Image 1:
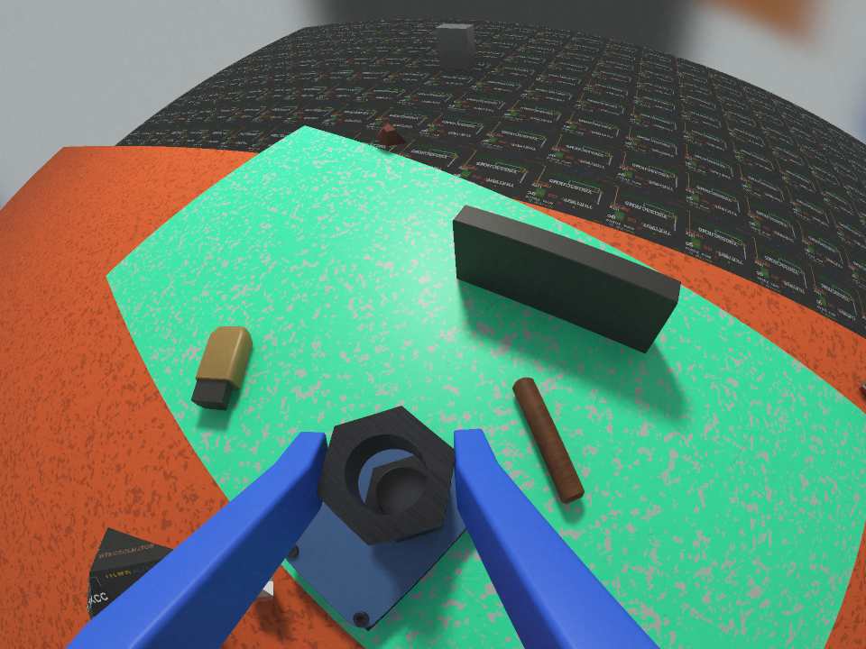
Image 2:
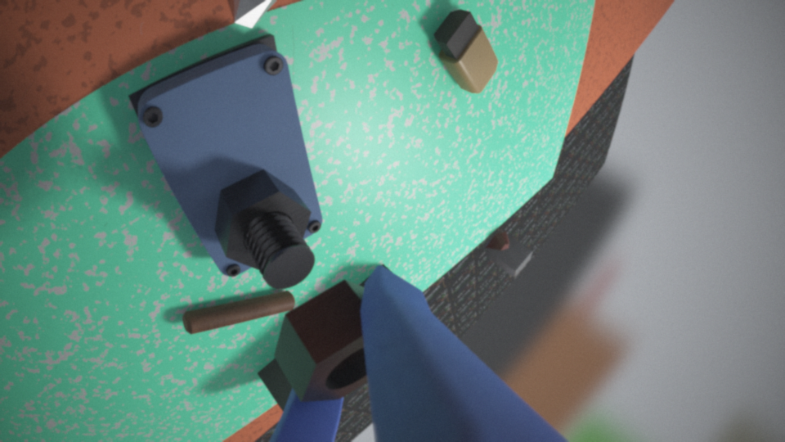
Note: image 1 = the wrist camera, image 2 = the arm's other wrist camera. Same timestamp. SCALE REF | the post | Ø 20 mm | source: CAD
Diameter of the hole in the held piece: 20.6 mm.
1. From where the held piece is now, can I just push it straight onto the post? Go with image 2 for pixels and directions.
Yes. It's lined up and straight, so guide it straight on.
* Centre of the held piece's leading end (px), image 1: (393, 483)
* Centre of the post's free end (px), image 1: (402, 492)
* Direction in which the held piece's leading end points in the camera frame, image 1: [0.03, 0.51, 0.86]
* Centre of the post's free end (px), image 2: (291, 269)
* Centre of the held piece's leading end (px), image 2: (326, 323)
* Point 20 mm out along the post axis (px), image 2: (319, 312)
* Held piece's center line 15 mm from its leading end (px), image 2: (353, 361)
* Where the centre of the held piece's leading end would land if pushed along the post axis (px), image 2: (290, 269)
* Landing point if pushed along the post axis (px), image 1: (402, 492)
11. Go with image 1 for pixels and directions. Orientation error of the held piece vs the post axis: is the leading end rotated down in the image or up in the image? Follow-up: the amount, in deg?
0.0°
